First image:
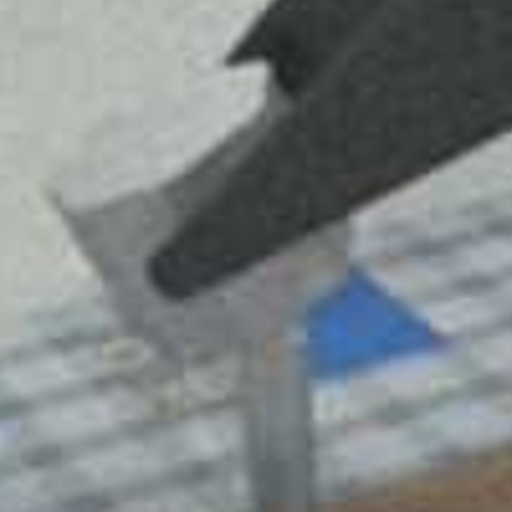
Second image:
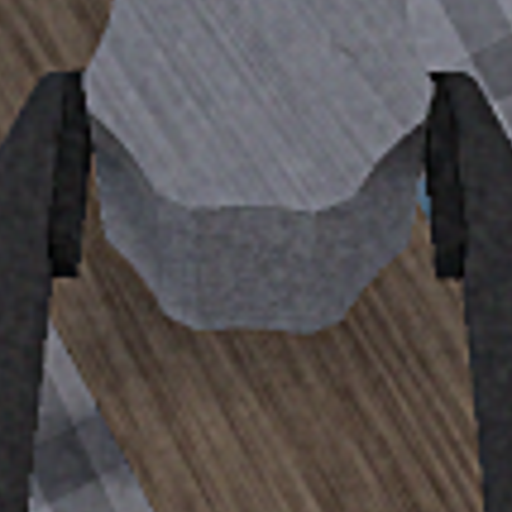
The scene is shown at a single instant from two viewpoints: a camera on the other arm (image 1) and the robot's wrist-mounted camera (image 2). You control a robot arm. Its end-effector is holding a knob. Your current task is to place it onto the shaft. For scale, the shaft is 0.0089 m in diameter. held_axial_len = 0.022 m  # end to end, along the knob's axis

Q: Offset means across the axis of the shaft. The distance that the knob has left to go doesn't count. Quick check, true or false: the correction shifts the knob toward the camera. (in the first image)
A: False
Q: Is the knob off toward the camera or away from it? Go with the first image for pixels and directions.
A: toward
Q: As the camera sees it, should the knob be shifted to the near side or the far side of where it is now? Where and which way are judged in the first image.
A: the far side
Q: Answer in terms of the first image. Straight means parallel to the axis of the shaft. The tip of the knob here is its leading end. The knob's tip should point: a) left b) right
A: a
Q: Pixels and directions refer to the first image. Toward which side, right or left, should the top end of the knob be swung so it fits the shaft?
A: right
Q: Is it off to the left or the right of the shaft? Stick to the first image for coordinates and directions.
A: left
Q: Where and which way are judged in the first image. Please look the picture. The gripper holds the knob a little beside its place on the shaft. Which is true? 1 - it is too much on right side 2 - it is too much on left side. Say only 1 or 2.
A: 2
